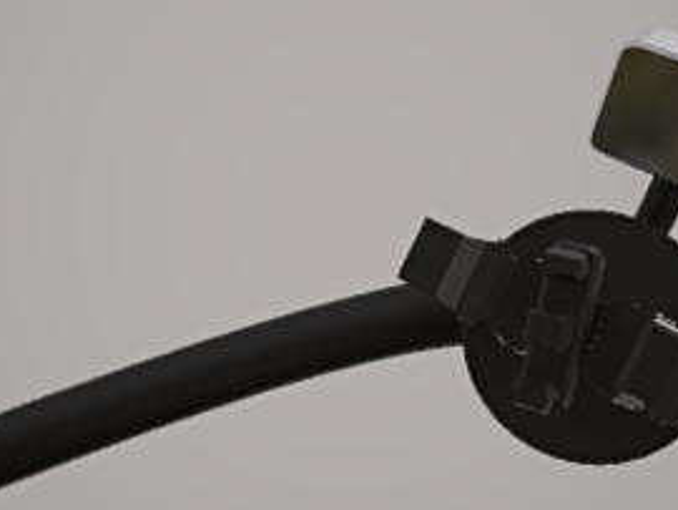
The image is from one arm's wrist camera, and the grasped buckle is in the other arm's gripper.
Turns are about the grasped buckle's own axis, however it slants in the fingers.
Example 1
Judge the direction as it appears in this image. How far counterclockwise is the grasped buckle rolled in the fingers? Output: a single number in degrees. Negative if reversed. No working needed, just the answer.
12
